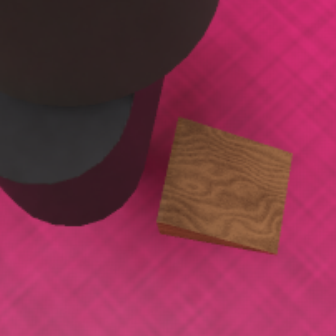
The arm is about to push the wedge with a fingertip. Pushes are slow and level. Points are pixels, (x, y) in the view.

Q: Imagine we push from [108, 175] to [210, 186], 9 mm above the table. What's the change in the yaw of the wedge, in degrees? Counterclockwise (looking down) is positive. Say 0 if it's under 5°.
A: 0
